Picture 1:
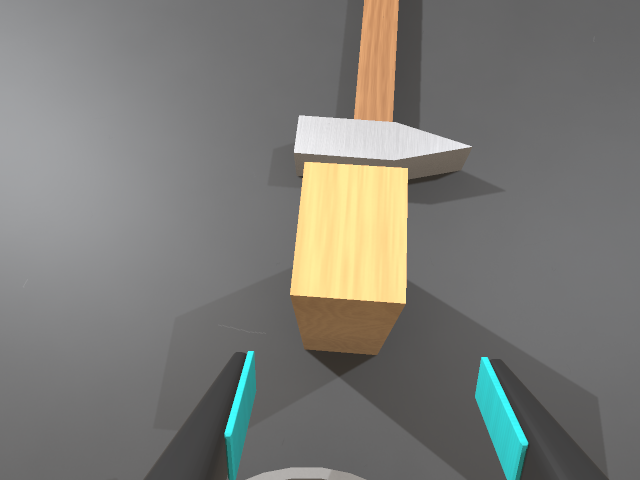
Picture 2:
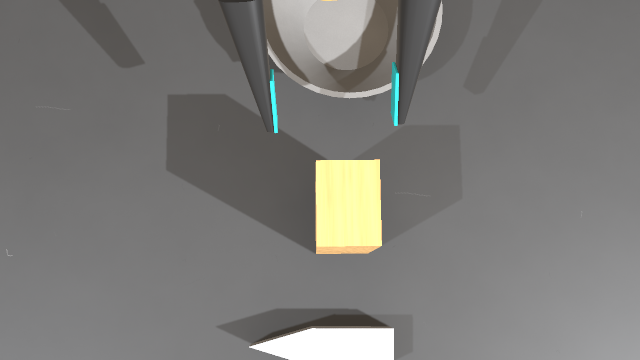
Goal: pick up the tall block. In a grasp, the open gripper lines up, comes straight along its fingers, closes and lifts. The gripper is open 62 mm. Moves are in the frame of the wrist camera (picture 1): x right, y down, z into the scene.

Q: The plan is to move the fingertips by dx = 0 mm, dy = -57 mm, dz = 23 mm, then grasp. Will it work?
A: Yes.

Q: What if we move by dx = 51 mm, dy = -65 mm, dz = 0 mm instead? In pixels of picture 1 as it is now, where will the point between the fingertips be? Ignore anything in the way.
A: (549, 140)

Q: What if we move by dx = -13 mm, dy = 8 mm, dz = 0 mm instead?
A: (319, 402)

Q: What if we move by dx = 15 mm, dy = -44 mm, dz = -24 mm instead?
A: (440, 210)

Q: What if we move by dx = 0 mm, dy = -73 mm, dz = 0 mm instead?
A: (365, 112)

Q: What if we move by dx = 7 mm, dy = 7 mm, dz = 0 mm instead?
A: (392, 398)

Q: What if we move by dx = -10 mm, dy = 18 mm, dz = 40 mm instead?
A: (327, 391)

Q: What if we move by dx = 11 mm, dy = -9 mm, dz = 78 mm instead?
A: (375, 305)
